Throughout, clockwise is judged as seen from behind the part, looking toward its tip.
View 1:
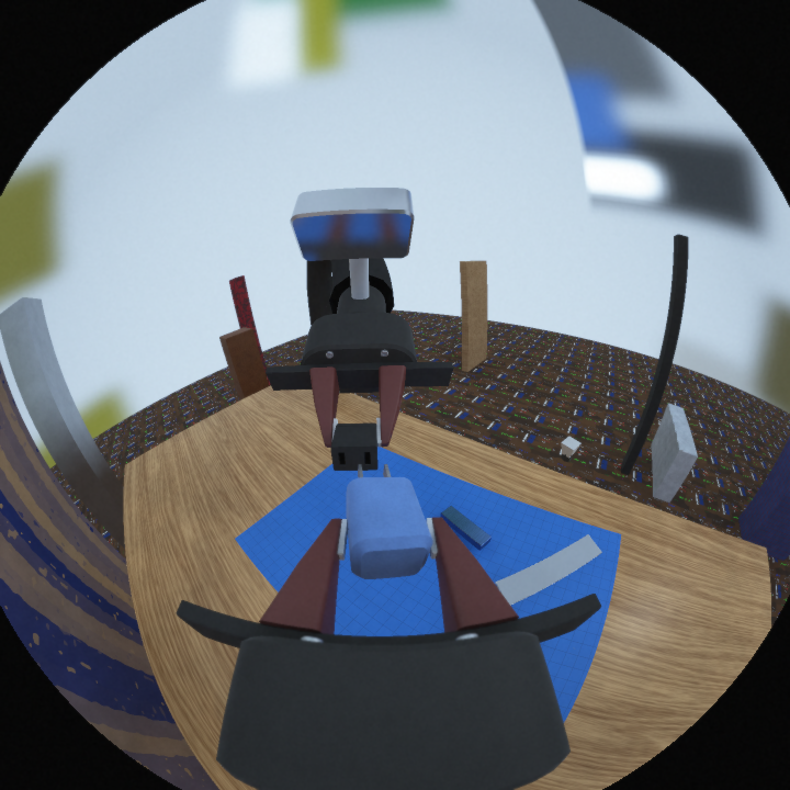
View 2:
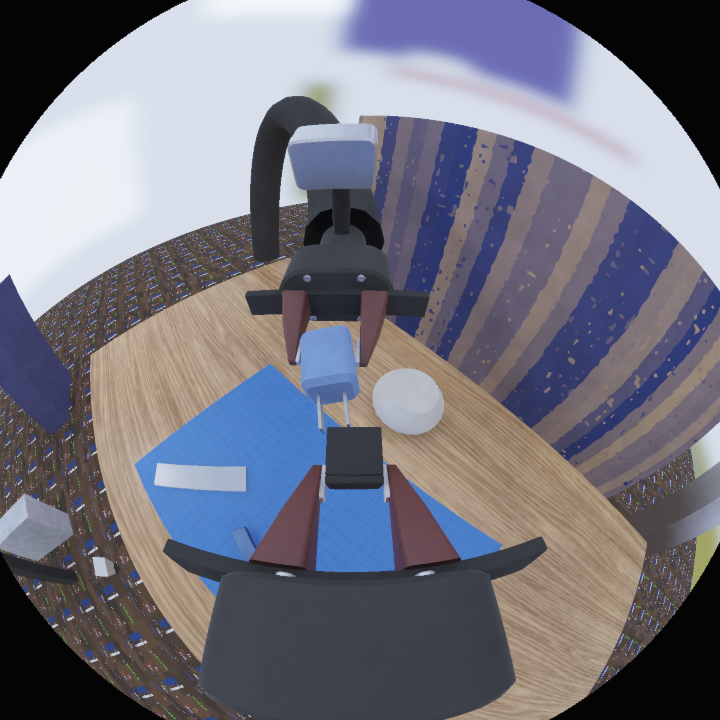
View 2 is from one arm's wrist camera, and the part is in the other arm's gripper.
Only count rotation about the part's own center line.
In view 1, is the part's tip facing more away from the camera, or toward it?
Away
